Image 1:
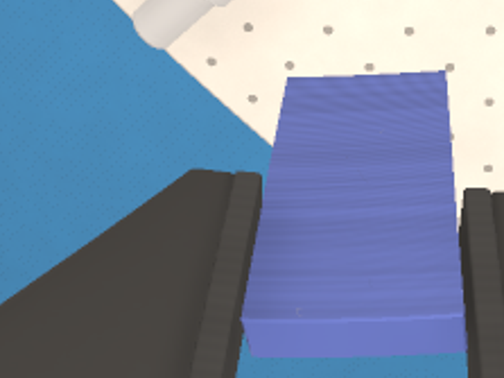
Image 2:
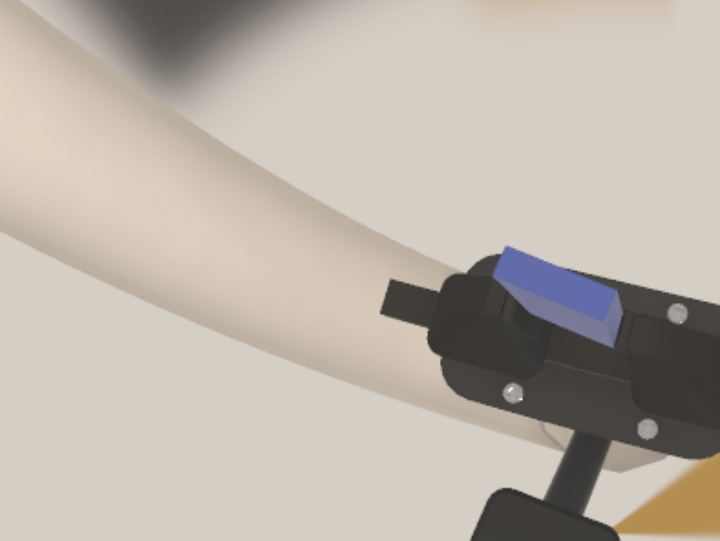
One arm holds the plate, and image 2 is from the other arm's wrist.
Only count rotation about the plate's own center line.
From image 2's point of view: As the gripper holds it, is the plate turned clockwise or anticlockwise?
Clockwise
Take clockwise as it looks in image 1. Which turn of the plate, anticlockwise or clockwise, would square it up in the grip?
Clockwise
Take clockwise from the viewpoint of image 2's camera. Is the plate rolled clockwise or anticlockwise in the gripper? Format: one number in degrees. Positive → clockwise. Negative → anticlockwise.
8
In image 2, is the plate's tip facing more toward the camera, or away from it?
Toward
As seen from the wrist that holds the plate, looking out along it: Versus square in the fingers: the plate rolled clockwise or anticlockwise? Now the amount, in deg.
8 degrees anticlockwise
